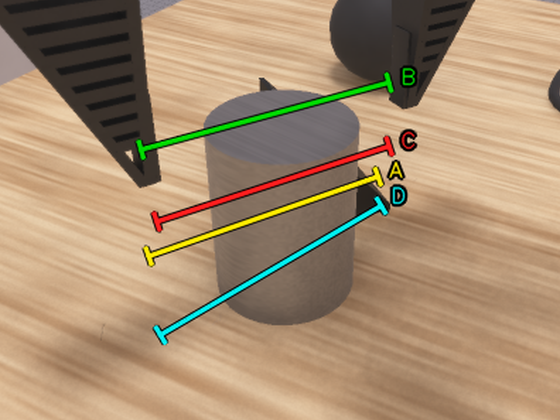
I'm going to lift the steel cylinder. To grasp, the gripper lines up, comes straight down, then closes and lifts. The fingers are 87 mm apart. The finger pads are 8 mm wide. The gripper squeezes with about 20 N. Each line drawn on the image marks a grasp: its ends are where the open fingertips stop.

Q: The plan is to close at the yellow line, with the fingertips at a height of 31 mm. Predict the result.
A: It's held firmly, and lifts cleanly.
